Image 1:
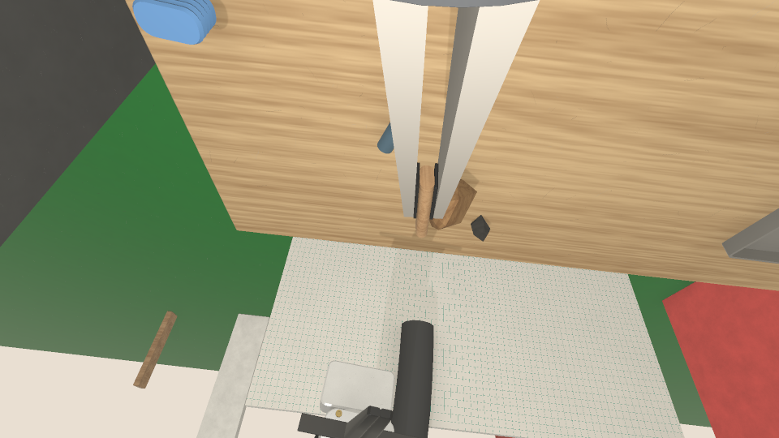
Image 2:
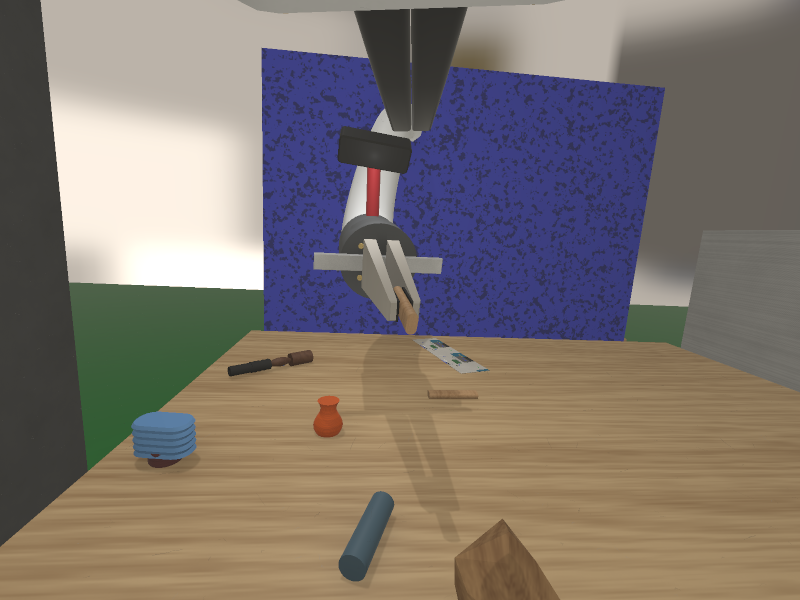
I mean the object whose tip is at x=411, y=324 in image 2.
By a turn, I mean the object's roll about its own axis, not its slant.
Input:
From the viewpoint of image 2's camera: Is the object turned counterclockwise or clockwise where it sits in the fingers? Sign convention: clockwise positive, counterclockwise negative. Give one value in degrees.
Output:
4
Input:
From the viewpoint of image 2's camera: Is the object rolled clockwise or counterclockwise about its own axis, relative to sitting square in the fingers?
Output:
clockwise
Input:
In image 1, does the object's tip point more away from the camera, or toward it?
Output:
away
